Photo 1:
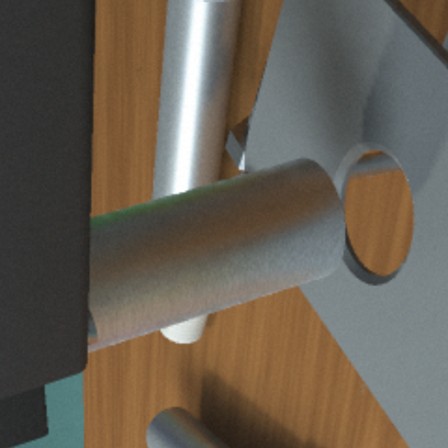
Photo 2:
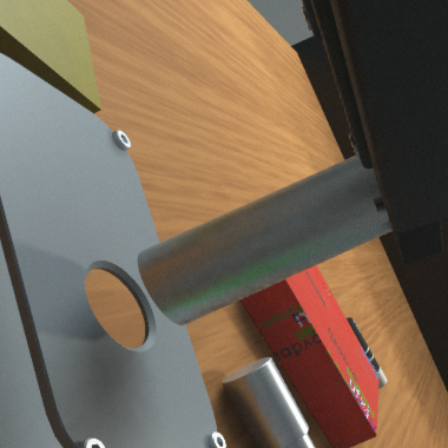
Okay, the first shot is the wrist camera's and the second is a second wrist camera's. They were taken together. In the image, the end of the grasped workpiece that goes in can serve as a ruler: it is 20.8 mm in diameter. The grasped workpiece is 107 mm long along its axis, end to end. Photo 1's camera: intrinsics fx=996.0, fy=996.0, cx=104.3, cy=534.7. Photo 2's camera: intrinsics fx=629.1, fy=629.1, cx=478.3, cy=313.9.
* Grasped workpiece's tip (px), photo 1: (311, 218)
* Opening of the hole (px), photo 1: (369, 215)
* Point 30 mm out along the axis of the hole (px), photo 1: (224, 243)
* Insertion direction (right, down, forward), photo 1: [0.92, -0.26, 0.30]
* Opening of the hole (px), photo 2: (122, 306)
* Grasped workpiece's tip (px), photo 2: (164, 287)
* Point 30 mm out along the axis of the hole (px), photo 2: (229, 259)
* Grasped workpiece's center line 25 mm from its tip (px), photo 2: (256, 246)
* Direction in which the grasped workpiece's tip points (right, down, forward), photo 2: [-0.91, 0.42, -0.04]
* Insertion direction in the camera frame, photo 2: [-0.92, 0.39, 0.04]
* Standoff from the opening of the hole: 13 mm
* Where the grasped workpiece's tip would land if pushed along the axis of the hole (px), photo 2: (119, 307)
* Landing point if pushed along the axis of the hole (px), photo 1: (370, 207)
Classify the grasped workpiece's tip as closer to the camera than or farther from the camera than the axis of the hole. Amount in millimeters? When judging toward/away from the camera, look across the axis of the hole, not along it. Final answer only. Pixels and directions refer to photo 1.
1 mm closer
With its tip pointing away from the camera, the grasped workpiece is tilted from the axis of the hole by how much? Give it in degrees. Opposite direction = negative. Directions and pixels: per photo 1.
-1.3
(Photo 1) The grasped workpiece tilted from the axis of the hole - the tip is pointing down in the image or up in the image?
Up
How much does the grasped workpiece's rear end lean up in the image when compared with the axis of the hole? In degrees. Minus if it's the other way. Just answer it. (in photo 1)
-5.1
